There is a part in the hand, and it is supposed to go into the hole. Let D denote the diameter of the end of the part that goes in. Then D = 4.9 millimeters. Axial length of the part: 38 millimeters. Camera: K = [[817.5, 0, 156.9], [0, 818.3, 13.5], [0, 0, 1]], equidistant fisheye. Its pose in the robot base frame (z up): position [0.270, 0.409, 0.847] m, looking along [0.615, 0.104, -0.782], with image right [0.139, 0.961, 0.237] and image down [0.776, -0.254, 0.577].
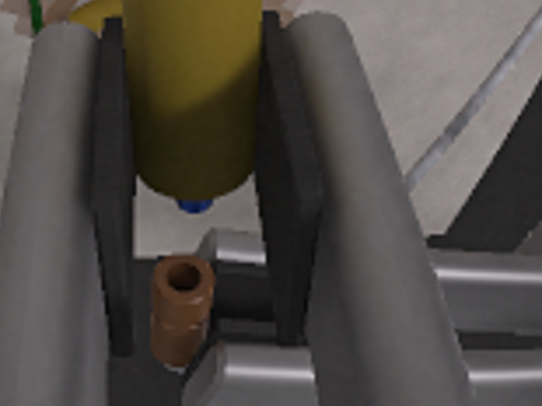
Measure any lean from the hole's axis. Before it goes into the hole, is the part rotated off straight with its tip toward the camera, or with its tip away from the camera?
It's rotated with its tip toward the camera.
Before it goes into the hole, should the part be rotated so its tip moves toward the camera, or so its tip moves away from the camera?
It should be rotated so its tip moves away from the camera.
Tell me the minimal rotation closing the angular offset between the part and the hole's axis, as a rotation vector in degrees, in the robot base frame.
[1, 8, -2]
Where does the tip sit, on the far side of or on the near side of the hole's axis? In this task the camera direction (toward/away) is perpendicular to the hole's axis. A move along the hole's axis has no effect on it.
Near side
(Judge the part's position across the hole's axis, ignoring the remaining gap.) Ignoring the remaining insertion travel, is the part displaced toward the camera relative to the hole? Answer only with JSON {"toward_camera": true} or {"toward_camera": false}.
{"toward_camera": true}
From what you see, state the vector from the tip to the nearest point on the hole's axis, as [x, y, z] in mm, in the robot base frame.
[-0.1, 1.5, -5.8]
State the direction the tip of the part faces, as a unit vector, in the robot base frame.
[0.99, -0.12, 0.08]
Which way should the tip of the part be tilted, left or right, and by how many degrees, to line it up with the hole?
Left, 4 degrees
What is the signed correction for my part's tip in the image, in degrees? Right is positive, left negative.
-4°
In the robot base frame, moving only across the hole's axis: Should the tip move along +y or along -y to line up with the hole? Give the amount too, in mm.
+y, 1.5 mm
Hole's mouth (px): [183, 277]
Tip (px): [194, 200]
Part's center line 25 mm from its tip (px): [192, 36]
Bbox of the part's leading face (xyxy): [175, 186, 214, 214]
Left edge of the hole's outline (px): [166, 275]
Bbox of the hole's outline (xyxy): [166, 262, 201, 292]
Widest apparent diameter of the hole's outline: 35 px
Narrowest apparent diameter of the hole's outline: 29 px
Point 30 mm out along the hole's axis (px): [194, 155]
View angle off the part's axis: 45 deg
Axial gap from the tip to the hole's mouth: 28.3 mm
